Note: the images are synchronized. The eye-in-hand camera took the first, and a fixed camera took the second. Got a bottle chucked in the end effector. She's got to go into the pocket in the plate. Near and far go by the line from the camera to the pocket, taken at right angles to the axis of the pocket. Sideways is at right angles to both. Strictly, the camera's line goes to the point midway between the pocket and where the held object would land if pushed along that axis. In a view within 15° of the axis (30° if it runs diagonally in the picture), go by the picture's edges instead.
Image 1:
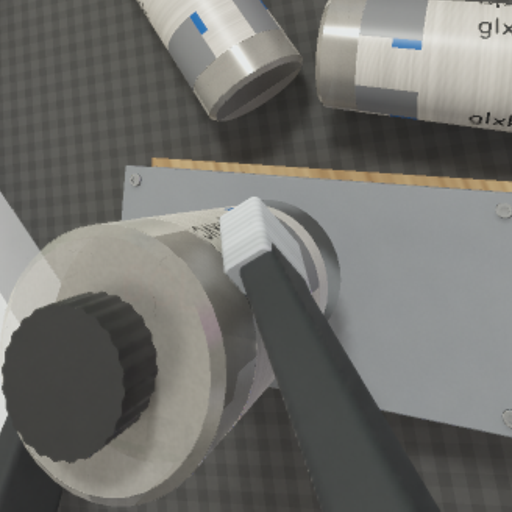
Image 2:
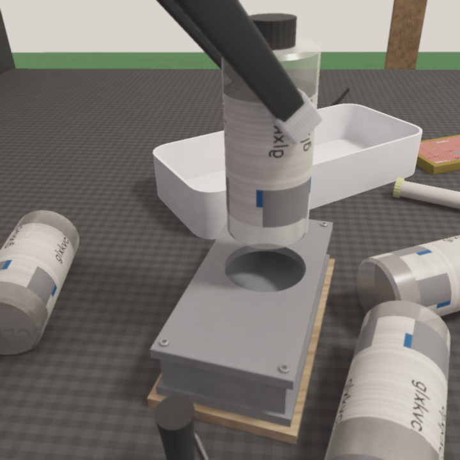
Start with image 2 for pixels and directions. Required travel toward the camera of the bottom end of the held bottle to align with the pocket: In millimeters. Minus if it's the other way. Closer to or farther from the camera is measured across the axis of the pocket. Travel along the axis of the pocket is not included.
-3.2

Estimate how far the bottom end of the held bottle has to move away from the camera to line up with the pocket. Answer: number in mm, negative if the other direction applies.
3.2
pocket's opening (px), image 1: [270, 271]
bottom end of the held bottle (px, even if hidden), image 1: [256, 278]
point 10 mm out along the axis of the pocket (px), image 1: [263, 274]
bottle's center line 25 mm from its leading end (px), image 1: [231, 291]
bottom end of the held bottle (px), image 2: [267, 228]
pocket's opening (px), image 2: [264, 266]
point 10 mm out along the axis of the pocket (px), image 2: [265, 252]
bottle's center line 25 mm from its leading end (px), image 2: [268, 189]
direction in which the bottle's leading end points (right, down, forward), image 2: [0.03, 0.85, 0.53]
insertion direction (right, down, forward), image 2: [0.03, 0.85, 0.53]
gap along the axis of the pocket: 28.9 mm
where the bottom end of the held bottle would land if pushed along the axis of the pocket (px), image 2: [266, 269]
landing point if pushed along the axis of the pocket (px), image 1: [278, 267]

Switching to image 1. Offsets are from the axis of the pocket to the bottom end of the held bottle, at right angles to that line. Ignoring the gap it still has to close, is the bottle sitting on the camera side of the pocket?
Yes

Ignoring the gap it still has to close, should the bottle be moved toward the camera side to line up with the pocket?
No
